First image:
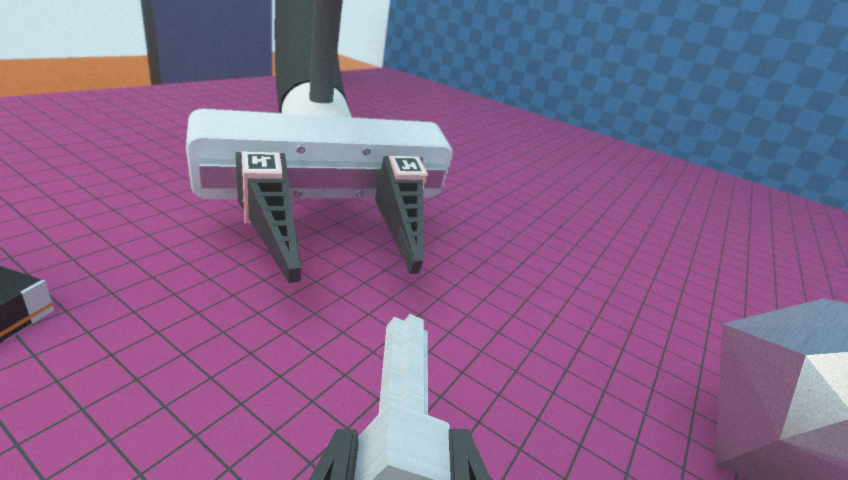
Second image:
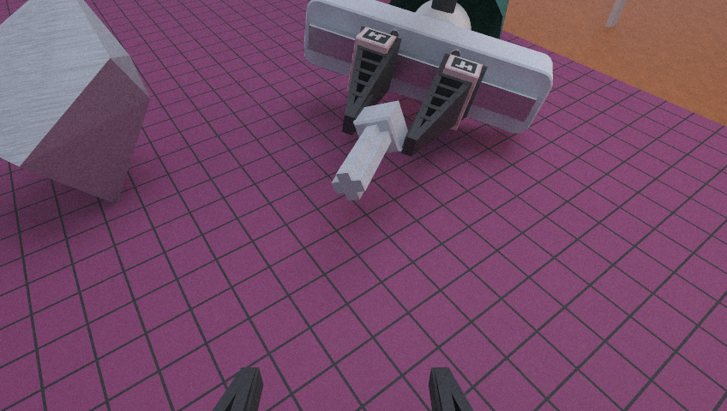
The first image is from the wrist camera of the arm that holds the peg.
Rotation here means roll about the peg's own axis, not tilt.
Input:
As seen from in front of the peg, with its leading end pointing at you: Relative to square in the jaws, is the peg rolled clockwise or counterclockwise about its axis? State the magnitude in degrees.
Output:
31 degrees counterclockwise
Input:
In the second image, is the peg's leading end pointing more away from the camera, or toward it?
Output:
Toward
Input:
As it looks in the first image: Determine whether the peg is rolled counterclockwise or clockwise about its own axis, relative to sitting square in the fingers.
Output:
Clockwise
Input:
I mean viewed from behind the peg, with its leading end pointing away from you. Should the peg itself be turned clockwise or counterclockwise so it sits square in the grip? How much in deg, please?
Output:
31 degrees counterclockwise
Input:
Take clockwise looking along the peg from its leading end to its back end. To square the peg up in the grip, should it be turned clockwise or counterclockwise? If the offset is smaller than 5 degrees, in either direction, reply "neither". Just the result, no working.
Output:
Clockwise
